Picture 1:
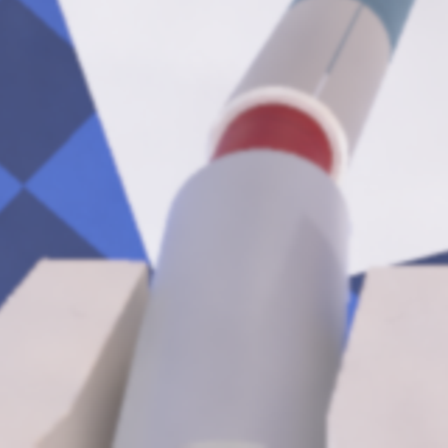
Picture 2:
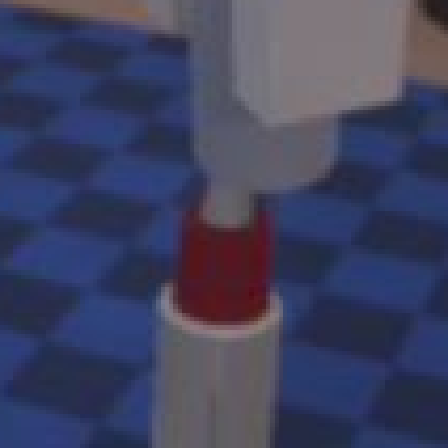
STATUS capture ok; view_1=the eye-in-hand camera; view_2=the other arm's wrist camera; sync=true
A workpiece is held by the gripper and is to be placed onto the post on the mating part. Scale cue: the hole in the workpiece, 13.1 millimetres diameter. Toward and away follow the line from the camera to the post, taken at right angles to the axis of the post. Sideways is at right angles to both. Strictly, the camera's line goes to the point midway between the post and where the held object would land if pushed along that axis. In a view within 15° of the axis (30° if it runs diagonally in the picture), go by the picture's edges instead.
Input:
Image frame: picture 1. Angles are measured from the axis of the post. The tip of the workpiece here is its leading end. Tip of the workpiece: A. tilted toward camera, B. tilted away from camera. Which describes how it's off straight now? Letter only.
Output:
A
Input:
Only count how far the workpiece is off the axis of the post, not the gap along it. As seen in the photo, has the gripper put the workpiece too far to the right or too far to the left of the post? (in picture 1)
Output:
It has put it too far to the right.
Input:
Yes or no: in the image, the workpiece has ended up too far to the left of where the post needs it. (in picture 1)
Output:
No
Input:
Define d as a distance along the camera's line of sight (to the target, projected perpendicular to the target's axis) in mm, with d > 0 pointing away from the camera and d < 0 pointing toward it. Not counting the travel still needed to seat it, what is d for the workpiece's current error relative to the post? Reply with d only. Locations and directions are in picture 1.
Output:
-4.0
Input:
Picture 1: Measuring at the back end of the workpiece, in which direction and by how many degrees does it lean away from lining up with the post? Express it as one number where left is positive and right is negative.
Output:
-11°
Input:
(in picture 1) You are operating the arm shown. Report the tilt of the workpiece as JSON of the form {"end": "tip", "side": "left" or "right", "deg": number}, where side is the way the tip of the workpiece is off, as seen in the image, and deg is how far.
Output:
{"end": "tip", "side": "left", "deg": 11}
